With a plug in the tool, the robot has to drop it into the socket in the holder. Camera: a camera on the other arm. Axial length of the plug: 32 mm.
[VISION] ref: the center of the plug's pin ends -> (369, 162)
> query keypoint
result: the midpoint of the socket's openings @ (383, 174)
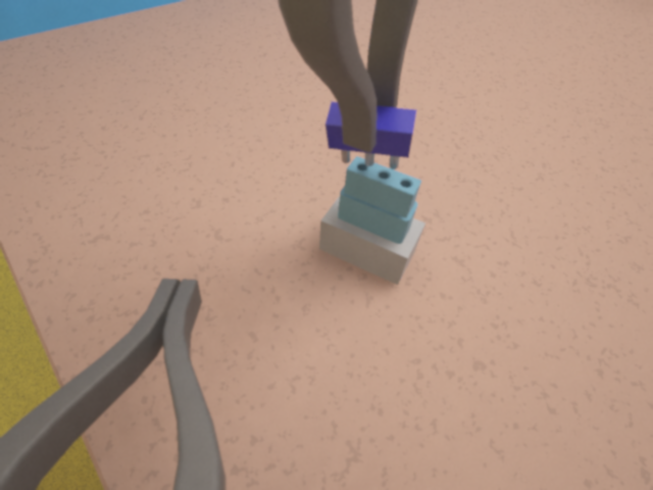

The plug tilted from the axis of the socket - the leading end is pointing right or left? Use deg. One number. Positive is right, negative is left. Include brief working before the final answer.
Leading end at (369, 162)
10 mm back along its center line: (369, 150)
If it were straight, that would be at (372, 146)
The difference has a component of 1.7 px left
At about 2.1 px/mm, that's 1.7 / 2.1 = 0.8 mm
Its rear end leans asin(0.8 / 10) = 5° that way, so its leading end points right
Answer: 5

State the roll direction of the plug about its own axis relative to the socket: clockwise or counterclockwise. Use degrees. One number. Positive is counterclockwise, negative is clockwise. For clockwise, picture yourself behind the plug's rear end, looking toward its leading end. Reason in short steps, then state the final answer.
Across its leading end, its midline runs from (341, 159) to (398, 166)
Matched to the socket, that would run from (344, 153) to (395, 172)
So it's rolled about 16° counterclockwise
Answer: 16

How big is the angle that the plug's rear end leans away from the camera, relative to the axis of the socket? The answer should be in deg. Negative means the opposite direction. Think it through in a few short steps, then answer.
If it were straight, the plug would be seen about 52° from end-on
It's seen about 36° from end-on
Its rear end leans 52 - 36 = 16° toward the camera, so its leading end points away from the camera
Answer: -16

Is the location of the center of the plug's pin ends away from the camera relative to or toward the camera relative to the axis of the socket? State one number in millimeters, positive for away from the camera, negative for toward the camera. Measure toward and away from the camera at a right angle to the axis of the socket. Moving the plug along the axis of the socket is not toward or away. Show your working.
Leading end at (369, 162), socket at (383, 174)
Gap along the axis ≈ 4.5 mm
Pushed straight in, it lands at (368, 169)
Its miss has a component of 2.0 px away from the camera
Scale that way ≈ 1.28 px/mm
Offset = 2.0 / 1.28 = 1.6 mm
Answer: 1.6

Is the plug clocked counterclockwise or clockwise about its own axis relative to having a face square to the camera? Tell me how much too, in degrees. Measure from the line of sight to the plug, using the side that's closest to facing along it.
clockwise, 8 degrees

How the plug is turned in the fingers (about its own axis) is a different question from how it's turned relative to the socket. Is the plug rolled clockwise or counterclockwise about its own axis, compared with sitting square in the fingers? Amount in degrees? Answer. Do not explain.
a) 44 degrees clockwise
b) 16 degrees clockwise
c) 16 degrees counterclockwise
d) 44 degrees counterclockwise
c
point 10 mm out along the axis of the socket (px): (387, 158)
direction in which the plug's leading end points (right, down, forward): [0.09, 0.40, 0.91]
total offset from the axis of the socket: 8.3 mm
